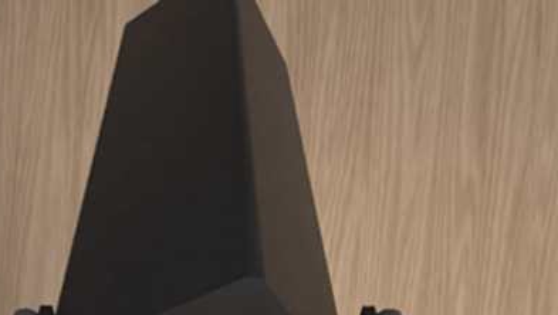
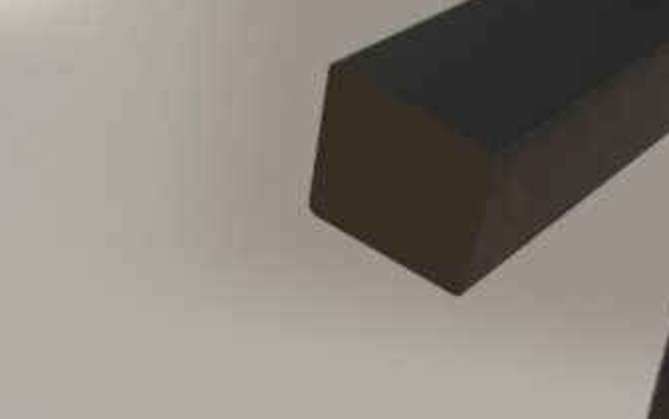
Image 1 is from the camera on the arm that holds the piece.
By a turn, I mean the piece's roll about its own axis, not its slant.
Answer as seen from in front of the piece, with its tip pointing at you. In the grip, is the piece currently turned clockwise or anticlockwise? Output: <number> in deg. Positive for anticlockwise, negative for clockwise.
-31
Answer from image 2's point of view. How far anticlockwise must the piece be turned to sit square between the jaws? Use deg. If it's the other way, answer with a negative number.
31
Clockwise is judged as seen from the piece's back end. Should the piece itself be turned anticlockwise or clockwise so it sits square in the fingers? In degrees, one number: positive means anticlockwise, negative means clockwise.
-31
